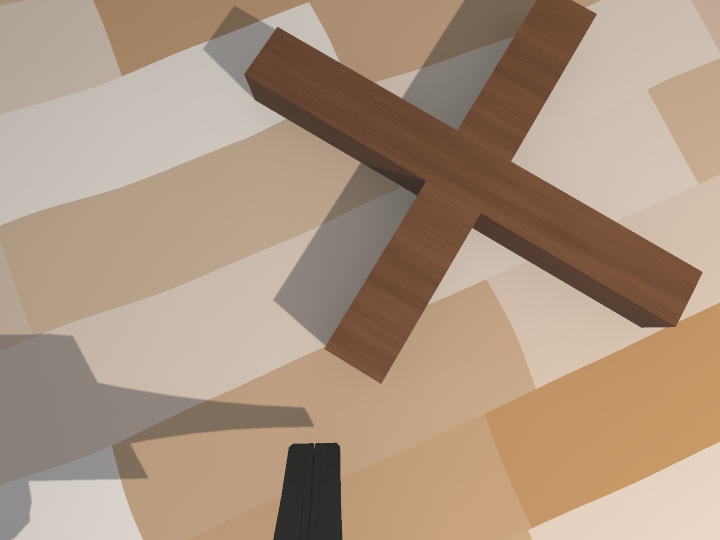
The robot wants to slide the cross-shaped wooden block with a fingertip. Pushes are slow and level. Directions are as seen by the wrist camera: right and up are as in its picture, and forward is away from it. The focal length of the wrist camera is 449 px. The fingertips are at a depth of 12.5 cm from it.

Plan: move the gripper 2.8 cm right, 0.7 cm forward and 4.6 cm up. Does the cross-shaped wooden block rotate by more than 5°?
No
